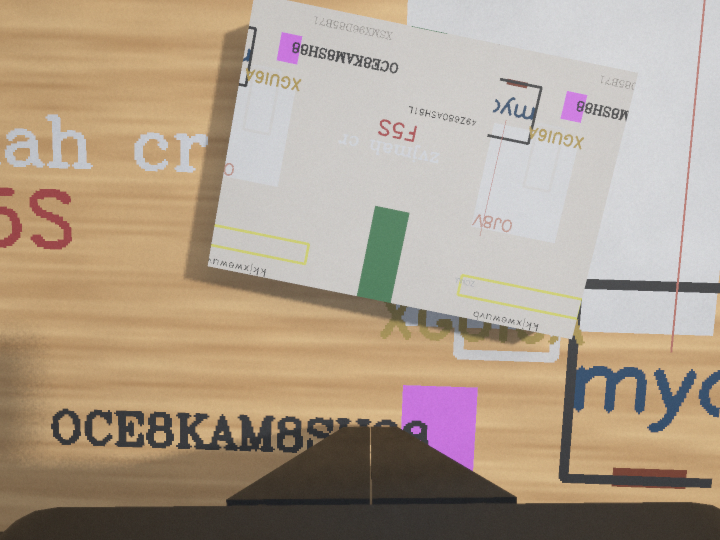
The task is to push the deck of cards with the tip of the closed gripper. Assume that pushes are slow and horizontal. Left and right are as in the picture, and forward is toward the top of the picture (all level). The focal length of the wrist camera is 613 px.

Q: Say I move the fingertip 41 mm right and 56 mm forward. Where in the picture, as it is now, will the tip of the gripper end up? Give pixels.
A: (532, 222)

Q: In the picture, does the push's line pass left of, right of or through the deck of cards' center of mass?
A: Right of it

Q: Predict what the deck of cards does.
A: It slides, and turns counterclockwise by about 30° (seen from above).
